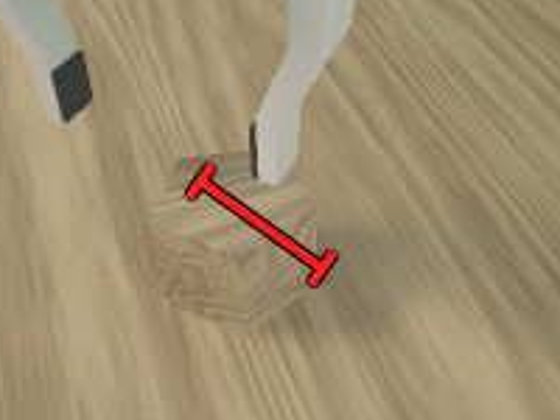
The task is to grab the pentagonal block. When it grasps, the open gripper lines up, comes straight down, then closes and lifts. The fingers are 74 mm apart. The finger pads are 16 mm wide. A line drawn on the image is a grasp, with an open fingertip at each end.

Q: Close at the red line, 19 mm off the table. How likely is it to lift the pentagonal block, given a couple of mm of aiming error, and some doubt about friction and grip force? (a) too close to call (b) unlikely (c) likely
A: c
